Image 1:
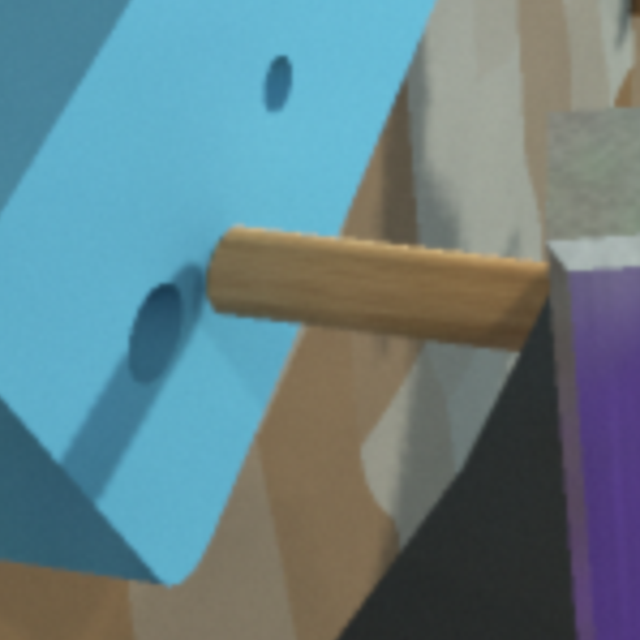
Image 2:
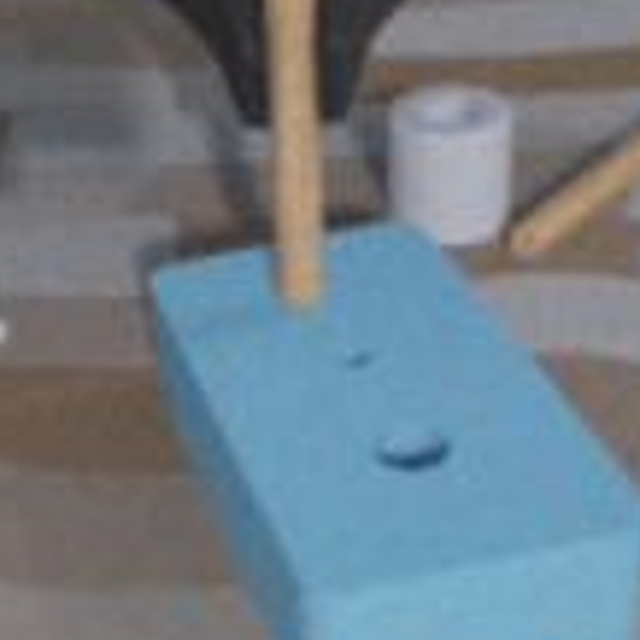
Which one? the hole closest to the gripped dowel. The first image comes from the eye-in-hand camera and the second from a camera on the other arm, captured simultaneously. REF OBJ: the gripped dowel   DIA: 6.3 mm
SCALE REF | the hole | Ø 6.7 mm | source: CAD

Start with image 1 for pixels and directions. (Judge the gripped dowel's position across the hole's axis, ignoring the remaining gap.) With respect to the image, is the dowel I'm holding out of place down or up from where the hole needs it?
up
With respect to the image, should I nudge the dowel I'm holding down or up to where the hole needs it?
down
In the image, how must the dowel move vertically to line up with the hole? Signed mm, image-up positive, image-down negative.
-4.8 mm
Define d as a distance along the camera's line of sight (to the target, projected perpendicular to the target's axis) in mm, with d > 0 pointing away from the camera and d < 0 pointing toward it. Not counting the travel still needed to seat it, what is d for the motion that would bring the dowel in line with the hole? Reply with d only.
-4.8
